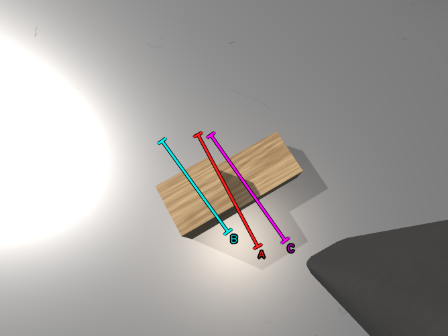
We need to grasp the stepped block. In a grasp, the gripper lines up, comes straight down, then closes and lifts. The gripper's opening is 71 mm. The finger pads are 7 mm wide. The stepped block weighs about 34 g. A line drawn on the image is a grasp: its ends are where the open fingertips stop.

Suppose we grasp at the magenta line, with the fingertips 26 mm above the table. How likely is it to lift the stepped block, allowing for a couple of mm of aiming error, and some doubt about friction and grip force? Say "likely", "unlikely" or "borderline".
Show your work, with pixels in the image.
Open fingertips: (210, 135) and (285, 240)
Way in: clear.
Between the pads: nothing. They close 6 mm to the side of it.
Answer: unlikely
